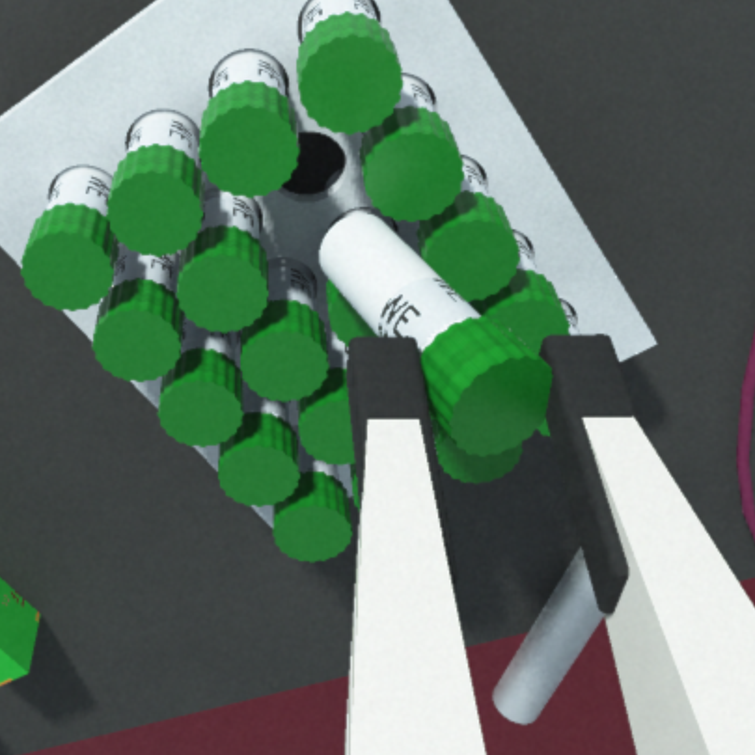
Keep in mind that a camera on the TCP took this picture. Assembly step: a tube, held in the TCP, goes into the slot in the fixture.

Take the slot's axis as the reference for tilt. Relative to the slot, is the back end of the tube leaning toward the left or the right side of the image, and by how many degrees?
Toward the right side, 20 degrees
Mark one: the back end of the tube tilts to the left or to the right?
right
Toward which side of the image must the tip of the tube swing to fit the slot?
Right
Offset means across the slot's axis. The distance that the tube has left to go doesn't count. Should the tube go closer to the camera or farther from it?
Closer
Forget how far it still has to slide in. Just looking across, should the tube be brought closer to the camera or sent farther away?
closer
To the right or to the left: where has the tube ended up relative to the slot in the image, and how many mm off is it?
To the right, 6 mm
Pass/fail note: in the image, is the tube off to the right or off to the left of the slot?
Off to the right
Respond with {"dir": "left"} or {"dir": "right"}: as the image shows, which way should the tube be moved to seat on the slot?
{"dir": "left"}
